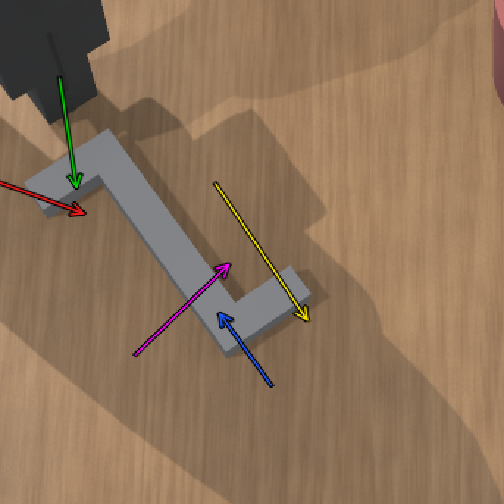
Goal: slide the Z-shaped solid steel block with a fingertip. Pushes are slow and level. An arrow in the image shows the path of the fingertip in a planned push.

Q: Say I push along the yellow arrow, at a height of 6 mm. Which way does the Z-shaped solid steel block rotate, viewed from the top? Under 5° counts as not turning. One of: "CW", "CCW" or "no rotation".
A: CW
